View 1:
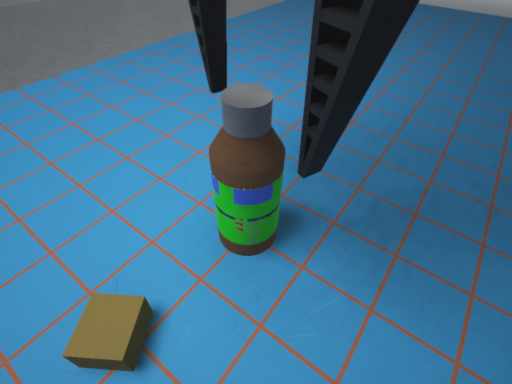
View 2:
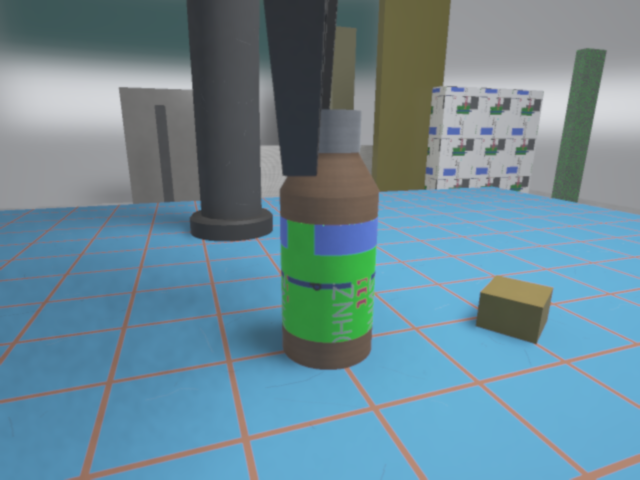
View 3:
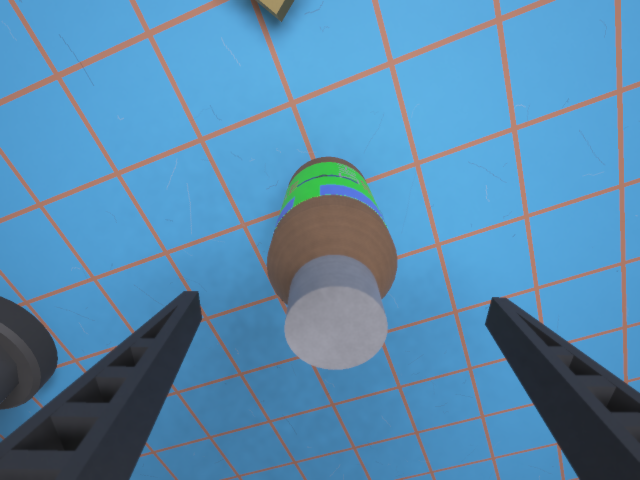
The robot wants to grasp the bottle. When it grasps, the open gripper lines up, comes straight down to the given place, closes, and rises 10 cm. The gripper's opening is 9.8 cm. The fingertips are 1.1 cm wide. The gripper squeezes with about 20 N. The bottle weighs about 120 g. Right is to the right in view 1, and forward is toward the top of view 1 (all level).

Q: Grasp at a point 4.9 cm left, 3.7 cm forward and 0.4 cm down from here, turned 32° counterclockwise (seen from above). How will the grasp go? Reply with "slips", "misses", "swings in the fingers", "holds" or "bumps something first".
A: bumps something first
